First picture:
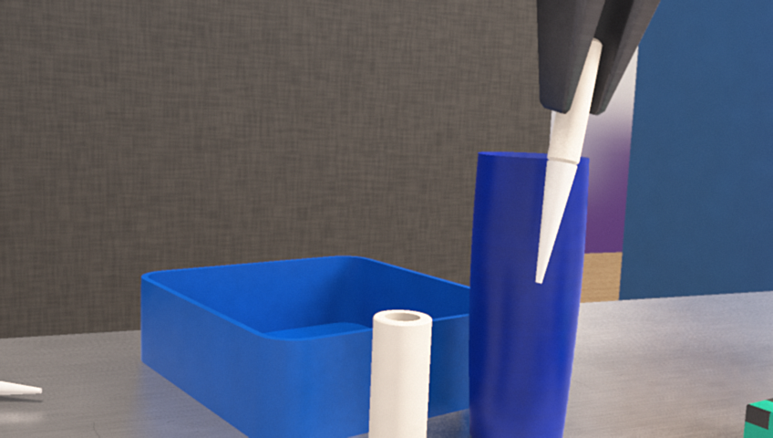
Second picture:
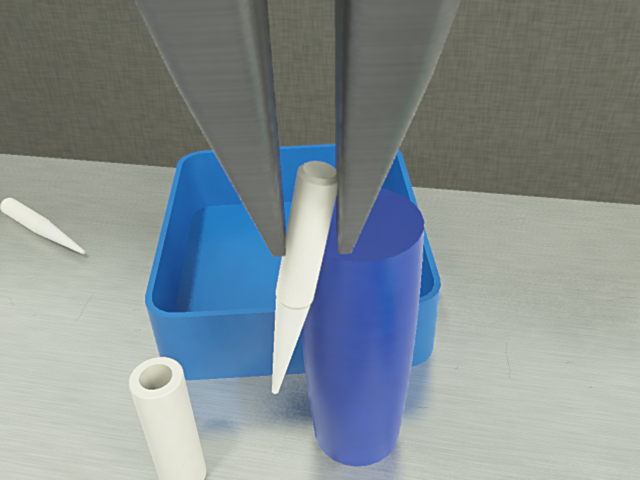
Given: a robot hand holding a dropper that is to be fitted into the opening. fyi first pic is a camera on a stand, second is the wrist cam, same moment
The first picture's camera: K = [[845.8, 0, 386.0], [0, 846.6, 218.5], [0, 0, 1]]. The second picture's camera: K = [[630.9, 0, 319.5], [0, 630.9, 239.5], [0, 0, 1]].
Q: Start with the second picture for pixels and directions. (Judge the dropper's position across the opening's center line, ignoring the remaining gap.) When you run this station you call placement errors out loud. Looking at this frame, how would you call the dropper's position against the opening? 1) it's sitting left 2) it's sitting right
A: 2
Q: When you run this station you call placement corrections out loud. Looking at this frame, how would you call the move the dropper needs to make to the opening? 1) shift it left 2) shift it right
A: 1
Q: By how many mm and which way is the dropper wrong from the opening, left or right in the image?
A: 31 mm right
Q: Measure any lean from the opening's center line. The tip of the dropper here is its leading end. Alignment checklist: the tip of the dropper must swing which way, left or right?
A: right
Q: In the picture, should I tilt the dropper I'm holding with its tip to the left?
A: No
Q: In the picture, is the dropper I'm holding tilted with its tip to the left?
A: Yes
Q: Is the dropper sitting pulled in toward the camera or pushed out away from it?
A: Pulled in toward the camera, 23 mm.
